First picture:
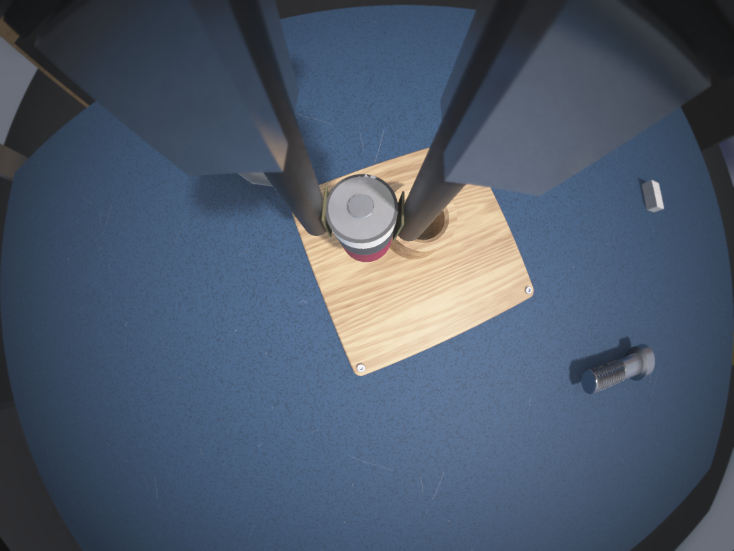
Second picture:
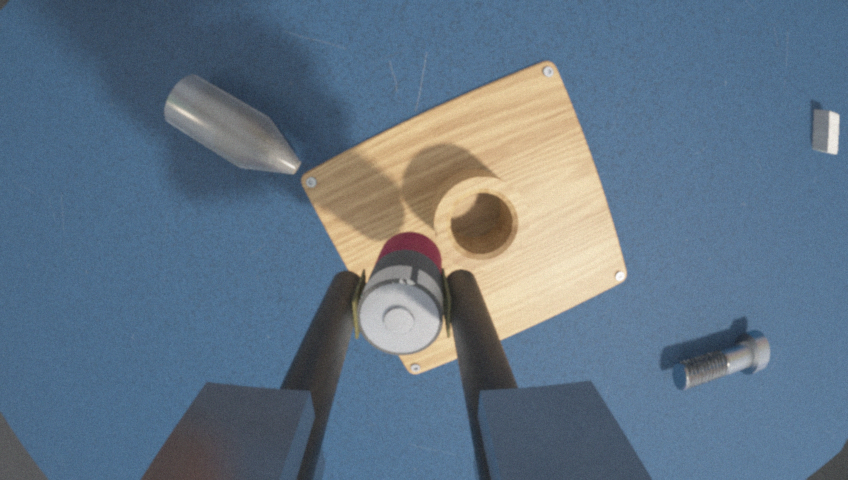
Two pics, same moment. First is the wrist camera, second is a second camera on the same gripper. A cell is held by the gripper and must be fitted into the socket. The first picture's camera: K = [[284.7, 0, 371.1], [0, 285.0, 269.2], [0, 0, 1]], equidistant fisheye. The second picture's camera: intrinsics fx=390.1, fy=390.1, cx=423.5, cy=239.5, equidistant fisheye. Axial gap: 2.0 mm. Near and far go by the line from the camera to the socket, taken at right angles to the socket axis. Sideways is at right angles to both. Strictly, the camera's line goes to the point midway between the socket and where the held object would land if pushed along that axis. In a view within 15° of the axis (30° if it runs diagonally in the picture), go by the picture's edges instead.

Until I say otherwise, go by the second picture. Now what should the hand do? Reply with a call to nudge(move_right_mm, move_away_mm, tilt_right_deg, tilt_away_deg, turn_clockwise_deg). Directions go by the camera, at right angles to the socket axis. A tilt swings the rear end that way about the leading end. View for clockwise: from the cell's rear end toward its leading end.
nudge(32.3, -7.9, 2, 0, 0)
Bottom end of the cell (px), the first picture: (366, 237)
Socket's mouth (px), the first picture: (422, 215)
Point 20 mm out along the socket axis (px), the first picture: (430, 203)
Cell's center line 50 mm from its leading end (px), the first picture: (361, 206)
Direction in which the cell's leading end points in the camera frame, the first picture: [0.02, 0.10, 0.99]
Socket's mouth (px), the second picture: (482, 225)
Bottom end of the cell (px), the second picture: (410, 261)
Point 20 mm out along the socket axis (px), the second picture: (491, 238)
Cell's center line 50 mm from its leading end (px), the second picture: (399, 319)
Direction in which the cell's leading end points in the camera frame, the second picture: [0.03, -0.29, 0.96]
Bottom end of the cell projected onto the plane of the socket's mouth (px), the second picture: (410, 259)
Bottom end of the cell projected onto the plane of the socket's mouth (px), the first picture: (366, 238)
